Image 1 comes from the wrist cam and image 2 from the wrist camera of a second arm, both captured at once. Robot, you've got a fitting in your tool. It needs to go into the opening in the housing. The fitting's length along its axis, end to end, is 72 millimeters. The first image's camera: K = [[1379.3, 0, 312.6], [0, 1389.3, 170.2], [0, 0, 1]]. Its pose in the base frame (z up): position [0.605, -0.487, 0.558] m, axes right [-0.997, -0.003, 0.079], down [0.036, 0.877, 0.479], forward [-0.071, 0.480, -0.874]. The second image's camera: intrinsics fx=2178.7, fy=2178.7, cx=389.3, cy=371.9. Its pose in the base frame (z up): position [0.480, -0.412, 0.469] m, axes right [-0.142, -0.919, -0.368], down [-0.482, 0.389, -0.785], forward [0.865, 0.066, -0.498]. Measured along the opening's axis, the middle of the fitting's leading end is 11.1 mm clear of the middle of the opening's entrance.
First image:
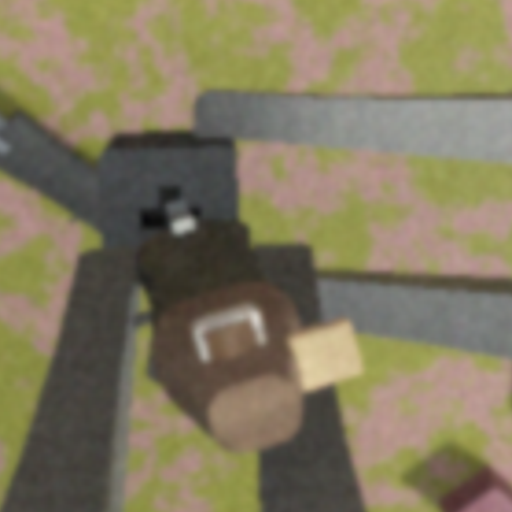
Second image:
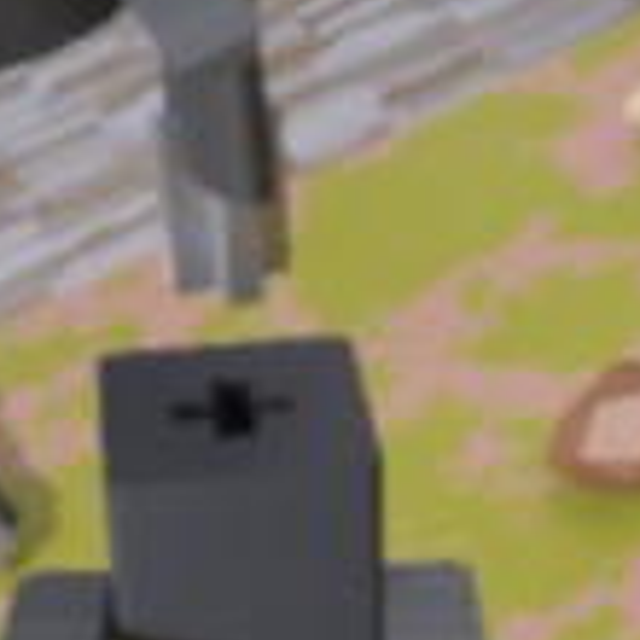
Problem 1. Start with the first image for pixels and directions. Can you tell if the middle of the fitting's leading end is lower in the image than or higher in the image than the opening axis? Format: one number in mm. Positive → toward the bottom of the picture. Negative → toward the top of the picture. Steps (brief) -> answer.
Tip at (183, 231), opening at (170, 217)
Gap along the axis ≈ 11.1 mm
Pushed straight in, it lands at (184, 216)
Its miss has a component of 0.8 px toward the top of the picture
Scale that way ≈ 7.32 px/mm
Offset = 0.8 / 7.32 = 0.1 mm
Final answer: -0.1
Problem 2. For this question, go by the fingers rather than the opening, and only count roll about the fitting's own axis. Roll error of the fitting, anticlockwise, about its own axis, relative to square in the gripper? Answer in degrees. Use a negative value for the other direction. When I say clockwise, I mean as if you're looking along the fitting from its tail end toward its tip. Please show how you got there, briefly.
Across its tip, its midline runs from (154, 239) to (211, 222)
Square in the fingers, that would run from (153, 233) to (212, 229)
So it's rolled about 14° anticlockwise
Final answer: +14
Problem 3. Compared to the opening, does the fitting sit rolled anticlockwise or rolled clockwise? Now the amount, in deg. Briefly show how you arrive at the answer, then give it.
Across its tip, its midline runs from (154, 239) to (211, 222)
Matched to the opening, that would run from (153, 232) to (212, 229)
So it's rolled about 14° anticlockwise
Final answer: anticlockwise, 14°
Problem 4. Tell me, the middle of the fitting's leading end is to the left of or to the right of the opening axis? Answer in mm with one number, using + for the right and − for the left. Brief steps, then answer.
Tip at (183, 231), opening at (170, 217)
Gap along the axis ≈ 11.1 mm
Pushed straight in, it lands at (184, 216)
Its miss has a component of 14.3 px to the right
Scale that way ≈ 7.4 px/mm
Offset = 14.3 / 7.4 = 1.9 mm
Final answer: +1.9
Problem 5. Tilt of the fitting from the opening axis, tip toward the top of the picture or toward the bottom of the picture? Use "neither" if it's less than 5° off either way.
neither
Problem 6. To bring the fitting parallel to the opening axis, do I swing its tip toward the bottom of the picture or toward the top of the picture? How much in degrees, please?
down, 1°
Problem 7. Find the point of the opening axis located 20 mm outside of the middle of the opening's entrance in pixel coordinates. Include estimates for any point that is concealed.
(165, 245)
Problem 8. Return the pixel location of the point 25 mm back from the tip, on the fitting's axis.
(200, 276)
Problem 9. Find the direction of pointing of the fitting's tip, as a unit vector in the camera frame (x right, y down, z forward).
[-0.17, -0.15, 0.97]
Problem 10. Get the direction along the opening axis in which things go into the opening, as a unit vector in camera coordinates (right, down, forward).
[-0.07, -0.13, 0.99]
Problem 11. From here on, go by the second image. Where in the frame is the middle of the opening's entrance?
(234, 405)
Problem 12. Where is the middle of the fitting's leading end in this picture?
(228, 275)
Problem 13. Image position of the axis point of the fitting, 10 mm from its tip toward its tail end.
(218, 143)
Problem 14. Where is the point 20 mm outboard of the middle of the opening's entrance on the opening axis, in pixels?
(218, 141)
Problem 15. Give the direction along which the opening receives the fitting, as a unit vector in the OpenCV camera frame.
[0.02, 0.87, 0.49]
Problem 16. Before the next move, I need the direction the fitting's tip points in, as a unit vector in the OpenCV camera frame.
[0.03, 0.82, 0.57]
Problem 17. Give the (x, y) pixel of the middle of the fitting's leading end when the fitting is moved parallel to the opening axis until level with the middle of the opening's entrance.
(237, 419)
